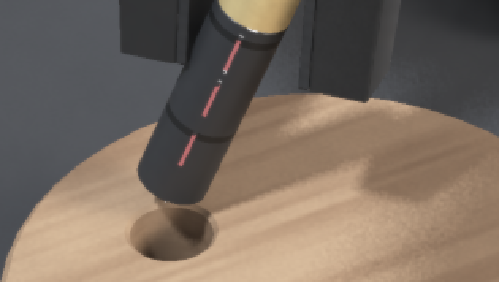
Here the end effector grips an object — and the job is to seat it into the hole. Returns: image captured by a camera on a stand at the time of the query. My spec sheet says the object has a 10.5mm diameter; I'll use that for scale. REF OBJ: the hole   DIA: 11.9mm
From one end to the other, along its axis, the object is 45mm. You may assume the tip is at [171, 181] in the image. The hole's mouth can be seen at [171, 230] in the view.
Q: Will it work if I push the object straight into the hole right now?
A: Not yet. Tilt the object's back end 22° left, pivoting on its tip. Shift the object 5.4 mm towards the camera. Then guide it straight in.
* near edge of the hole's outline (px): [172, 258]
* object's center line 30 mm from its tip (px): [246, 22]
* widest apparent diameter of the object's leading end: 71 px
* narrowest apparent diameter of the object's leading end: 43 px
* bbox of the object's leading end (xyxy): [137, 156, 204, 206]
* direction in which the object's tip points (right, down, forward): [-0.39, 0.69, 0.61]
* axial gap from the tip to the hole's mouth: 4.6 mm
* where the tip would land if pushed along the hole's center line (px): [172, 205]
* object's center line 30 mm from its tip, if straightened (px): [163, 9]
